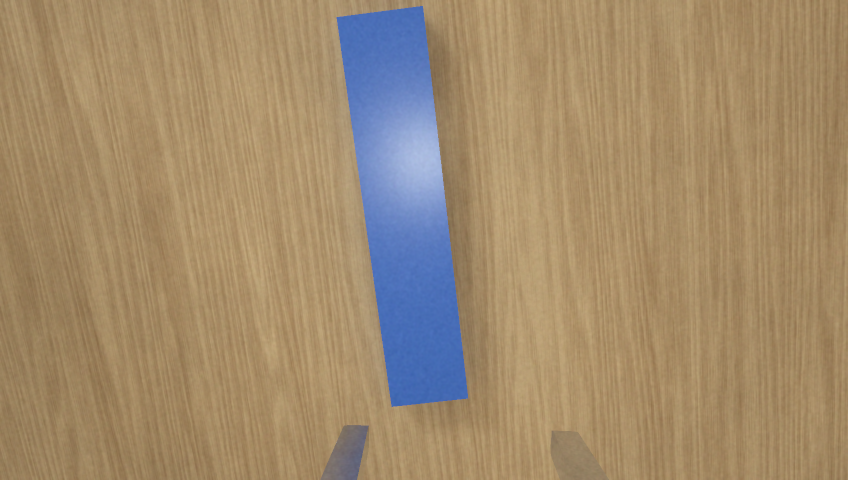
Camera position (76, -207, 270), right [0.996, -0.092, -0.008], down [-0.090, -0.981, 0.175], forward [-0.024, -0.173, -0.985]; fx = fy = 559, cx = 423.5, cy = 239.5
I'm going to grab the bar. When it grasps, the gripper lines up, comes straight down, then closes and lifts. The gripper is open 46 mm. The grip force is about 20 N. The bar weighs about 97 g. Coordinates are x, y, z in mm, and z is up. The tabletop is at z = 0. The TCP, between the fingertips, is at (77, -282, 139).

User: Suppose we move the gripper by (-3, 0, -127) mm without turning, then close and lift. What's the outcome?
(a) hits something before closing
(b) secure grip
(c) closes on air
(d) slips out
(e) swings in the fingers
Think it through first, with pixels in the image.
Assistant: Open fingertips: (390, 298) and (486, 300)
Their height above the table: 12 mm
Way in: a finger hits the bar at (379, 305).
Answer: a

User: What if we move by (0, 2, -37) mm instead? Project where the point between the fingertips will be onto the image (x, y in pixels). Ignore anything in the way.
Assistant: (452, 371)

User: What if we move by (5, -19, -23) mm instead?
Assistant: (477, 455)

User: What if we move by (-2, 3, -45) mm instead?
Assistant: (444, 360)

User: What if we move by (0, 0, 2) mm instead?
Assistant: (460, 442)
